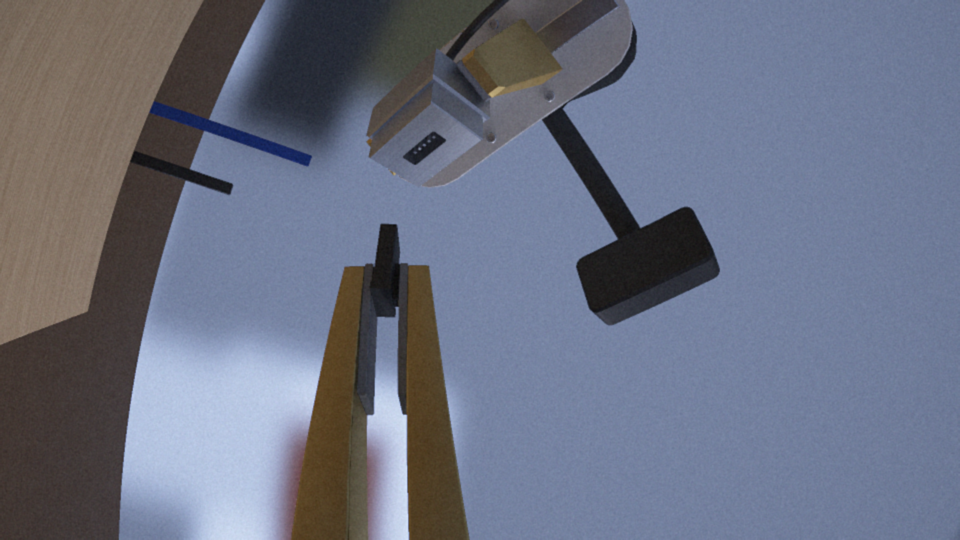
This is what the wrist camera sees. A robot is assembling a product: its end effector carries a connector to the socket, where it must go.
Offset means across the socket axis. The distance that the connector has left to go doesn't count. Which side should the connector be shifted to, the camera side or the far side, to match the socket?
The camera side, 12.9 mm.

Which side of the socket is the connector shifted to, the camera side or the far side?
The far side, 12.9 mm.

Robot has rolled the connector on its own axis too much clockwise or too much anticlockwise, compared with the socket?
anticlockwise

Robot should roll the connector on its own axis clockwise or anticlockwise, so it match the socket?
clockwise

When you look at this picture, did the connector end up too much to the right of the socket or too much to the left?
left
